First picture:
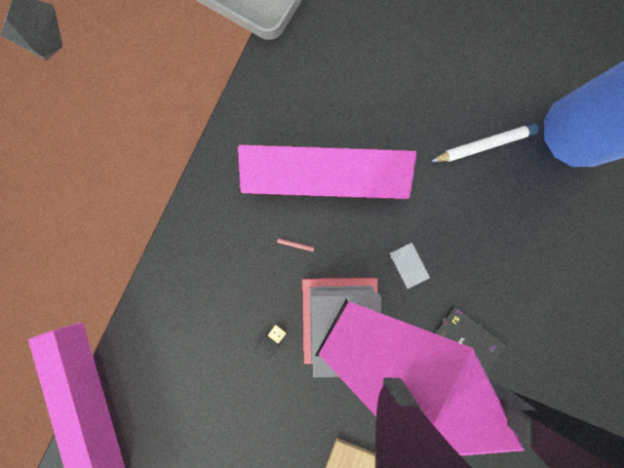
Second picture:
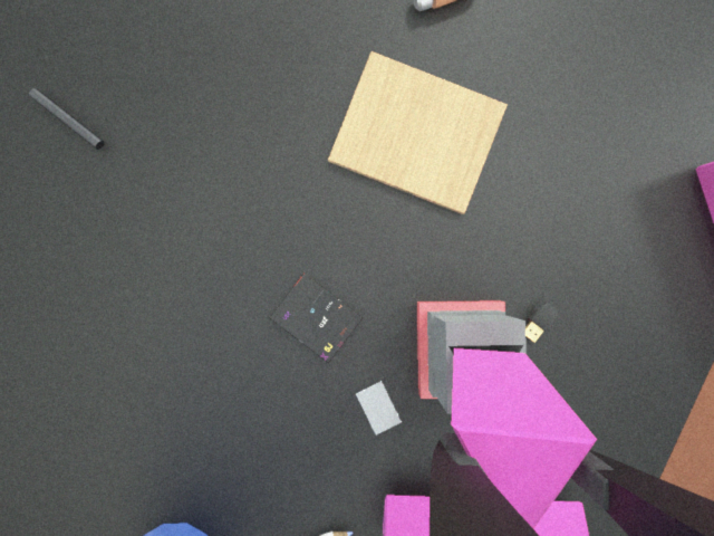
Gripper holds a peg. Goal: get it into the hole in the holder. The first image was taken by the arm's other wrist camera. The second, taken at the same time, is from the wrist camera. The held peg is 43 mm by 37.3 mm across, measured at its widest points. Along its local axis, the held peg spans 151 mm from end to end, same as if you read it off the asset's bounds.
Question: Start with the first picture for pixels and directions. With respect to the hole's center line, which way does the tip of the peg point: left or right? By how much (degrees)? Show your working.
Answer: Tip at (347, 336)
50 mm back along its center line: (372, 352)
If it were straight, that would be at (354, 353)
The difference has a component of 17.6 px right
At about 1.67 px/mm, that's 17.6 / 1.67 = 10.5 mm
Its rear end leans asin(10.5 / 50) = 12° that way, so its tip points left
So: left, 12 degrees
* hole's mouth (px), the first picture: (347, 336)
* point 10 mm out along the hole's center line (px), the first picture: (348, 339)
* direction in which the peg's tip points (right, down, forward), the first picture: [-0.21, 0.05, 0.98]
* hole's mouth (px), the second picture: (486, 367)
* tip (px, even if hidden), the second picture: (488, 370)
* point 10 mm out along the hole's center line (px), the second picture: (491, 370)
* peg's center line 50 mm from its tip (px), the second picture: (494, 390)
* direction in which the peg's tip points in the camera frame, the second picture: [0.21, 0.01, 0.98]
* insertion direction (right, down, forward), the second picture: [0.00, 0.01, 1.00]
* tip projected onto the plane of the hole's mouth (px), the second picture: (486, 368)
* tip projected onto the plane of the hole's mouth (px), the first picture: (347, 334)
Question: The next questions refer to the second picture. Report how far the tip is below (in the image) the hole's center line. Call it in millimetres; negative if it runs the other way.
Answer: 1.0
